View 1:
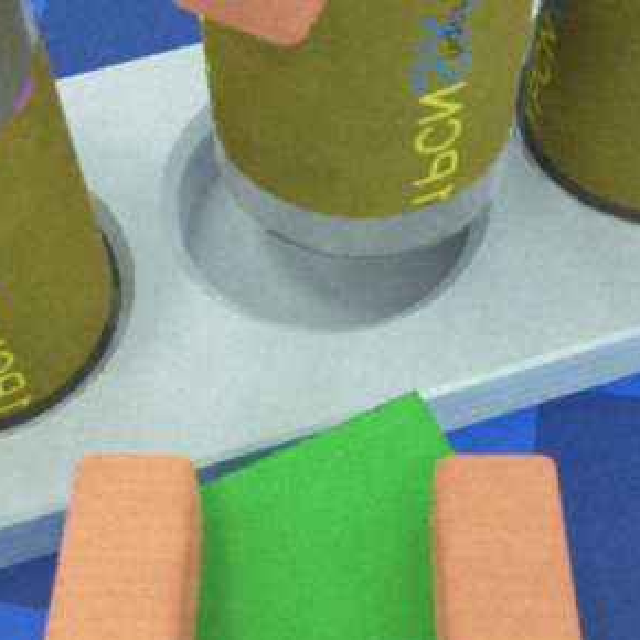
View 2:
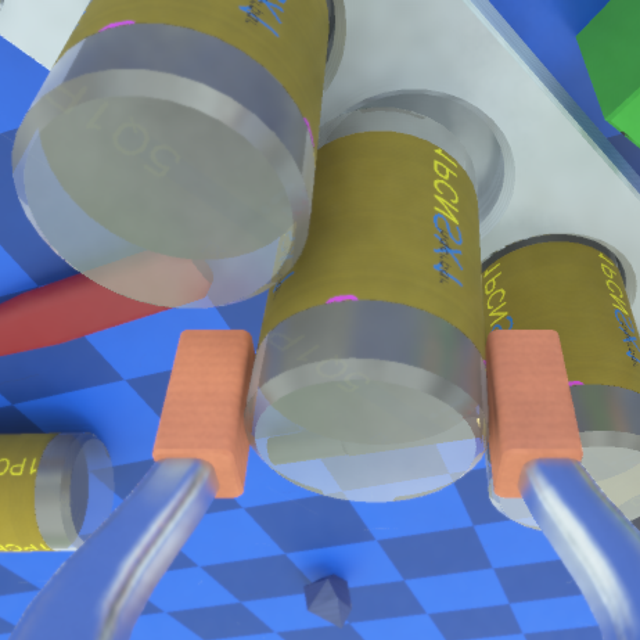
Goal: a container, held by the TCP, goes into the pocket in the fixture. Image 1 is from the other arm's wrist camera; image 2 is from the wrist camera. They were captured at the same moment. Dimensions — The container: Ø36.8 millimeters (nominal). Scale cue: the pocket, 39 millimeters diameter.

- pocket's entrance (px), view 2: x=410, y=186
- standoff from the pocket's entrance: 2.8 mm
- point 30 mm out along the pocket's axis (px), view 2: x=415, y=286
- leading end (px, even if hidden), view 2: x=385, y=184
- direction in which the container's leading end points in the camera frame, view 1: [0.00, 0.43, 0.90]
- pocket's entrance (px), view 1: x=325, y=191
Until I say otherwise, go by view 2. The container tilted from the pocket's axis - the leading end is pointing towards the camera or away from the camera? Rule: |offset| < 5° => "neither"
neither
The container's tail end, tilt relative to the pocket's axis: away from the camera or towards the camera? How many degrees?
1.0° away
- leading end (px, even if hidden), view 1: x=361, y=153
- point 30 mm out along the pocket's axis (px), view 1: x=321, y=12
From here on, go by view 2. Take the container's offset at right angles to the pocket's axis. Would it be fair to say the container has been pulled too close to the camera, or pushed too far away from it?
pulled
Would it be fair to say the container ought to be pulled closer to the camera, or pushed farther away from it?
pushed
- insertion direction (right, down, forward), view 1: [0.01, 0.39, 0.92]
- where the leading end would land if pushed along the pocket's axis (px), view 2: x=385, y=175
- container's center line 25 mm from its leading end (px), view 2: x=378, y=269
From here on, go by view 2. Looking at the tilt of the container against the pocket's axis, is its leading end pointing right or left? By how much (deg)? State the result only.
2.8° right
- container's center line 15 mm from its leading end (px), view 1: x=363, y=63
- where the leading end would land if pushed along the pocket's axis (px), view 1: x=360, y=168
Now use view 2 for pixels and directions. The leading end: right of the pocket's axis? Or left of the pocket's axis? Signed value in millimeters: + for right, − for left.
-5.3
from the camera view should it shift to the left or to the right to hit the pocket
to the right
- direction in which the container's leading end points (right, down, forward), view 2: [0.05, -0.78, 0.62]
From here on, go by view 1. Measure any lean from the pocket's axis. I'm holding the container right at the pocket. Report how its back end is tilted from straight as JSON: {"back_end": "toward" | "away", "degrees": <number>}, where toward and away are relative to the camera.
{"back_end": "away", "degrees": 3.0}
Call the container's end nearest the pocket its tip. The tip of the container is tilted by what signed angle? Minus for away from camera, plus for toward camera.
+3.0°
